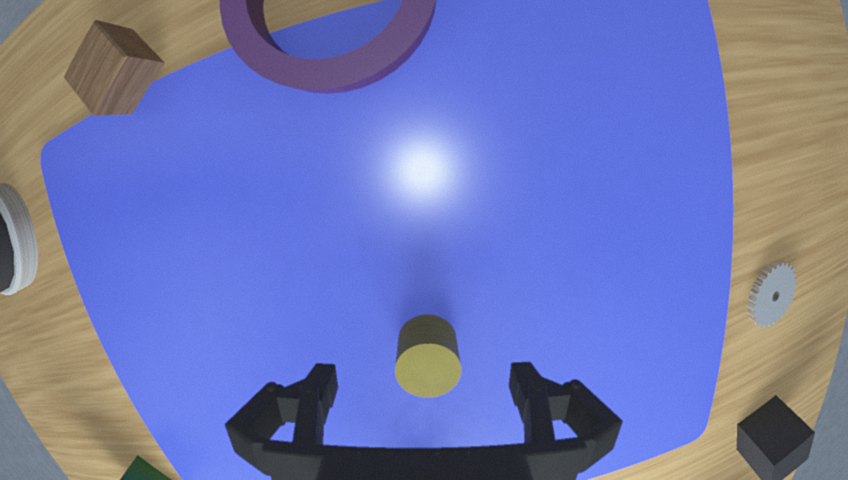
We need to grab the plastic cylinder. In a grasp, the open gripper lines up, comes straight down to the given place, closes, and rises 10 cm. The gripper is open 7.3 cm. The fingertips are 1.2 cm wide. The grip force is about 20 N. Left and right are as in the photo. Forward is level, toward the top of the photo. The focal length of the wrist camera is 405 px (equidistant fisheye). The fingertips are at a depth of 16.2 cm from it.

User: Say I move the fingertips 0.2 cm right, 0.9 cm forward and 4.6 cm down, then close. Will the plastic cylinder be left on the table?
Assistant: Yes.

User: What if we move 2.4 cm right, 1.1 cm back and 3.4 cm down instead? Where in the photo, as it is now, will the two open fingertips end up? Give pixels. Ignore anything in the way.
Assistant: (397, 355) and (539, 351)

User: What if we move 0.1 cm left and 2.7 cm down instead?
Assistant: (344, 343) and (496, 342)

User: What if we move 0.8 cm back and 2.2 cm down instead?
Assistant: (346, 362) and (498, 361)

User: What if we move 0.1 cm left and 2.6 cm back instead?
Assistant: (340, 421) and (500, 420)

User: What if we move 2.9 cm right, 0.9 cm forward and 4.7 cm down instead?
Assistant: (408, 311) and (546, 307)

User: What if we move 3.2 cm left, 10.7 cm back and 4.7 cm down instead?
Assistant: (320, 460) and (430, 464)
